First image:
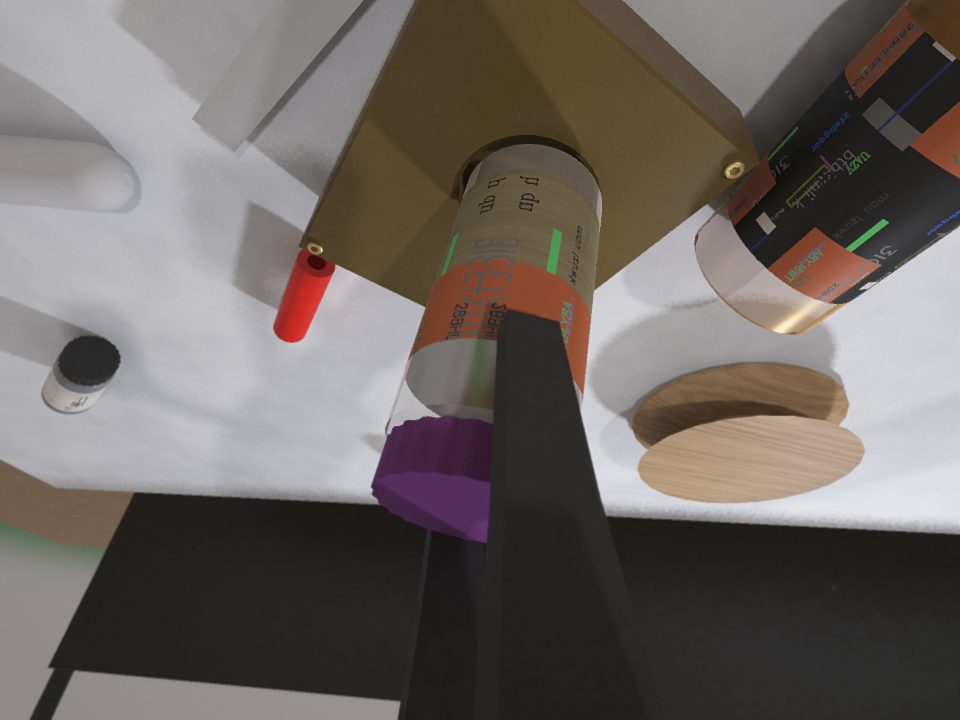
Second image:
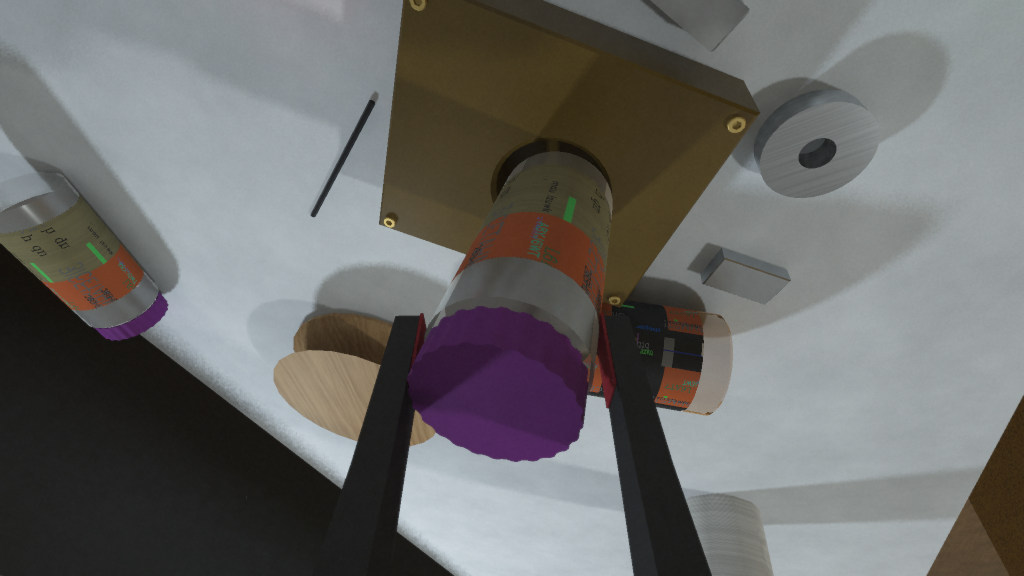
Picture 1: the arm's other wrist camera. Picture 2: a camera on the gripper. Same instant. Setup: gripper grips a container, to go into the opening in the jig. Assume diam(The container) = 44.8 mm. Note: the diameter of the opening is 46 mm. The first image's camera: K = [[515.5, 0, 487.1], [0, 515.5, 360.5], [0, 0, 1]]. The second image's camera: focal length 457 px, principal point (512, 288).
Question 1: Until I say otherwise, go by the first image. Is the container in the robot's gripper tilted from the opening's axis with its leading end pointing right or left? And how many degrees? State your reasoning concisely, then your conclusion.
Leading end at (533, 202)
50 mm back along its center line: (508, 318)
If it were straight, that would be at (527, 318)
The difference has a component of 19.8 px left
At about 3.64 px/mm, that's 19.8 / 3.64 = 5.4 mm
Its rear end leans asin(5.4 / 50) = 6° that way, so its leading end points right
Answer: right, 6°
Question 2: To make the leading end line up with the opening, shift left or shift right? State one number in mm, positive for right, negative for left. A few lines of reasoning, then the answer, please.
Leading end at (533, 202), opening at (525, 204)
Gap along the axis ≈ 2.4 mm
Pushed straight in, it lands at (533, 198)
Its miss has a component of 8.0 px right
Scale that way ≈ 3.0 px/mm
Offset = 8.0 / 3.0 = 2.7 mm
Answer: -2.7
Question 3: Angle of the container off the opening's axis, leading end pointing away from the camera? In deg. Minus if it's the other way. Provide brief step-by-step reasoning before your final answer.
If it were straight, the container would be seen about 37° from end-on
It's seen about 39° from end-on
Its rear end leans 39 - 37 = 2° away from the camera, so its leading end points towards the camera
Answer: -2
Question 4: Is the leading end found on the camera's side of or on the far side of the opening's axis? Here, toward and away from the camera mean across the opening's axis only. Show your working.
The first image: leading end at (533, 202), opening at (525, 204)
The second image: leading end at (557, 202), opening at (549, 195)
Let g be the gap along the axis, d the offset away from the first image's camera, and s the offset to the right in the first image
s ≈ 2.7 mm
In the first image it looks -0.7 mm out along the axis: 0.61 g + 0.79 d - 0.01 s = -0.7
In the second image it looks 3.5 mm across the axis (right is positive): -0.91 d + 0.42 s = 3.5
Solving: g = 2.3 mm, d = -2.6 mm
Answer: camera's side
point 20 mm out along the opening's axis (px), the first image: (522, 244)
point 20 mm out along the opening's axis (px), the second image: (543, 223)
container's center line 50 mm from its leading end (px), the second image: (535, 273)
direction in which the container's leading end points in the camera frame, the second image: [0.22, -0.60, 0.77]
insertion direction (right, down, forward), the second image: [0.17, -0.68, 0.71]
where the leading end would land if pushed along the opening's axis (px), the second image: (557, 199)
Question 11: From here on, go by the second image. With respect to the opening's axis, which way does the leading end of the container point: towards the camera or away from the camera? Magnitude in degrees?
away, 5°
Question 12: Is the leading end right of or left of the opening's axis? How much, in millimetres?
right, 3.5 mm
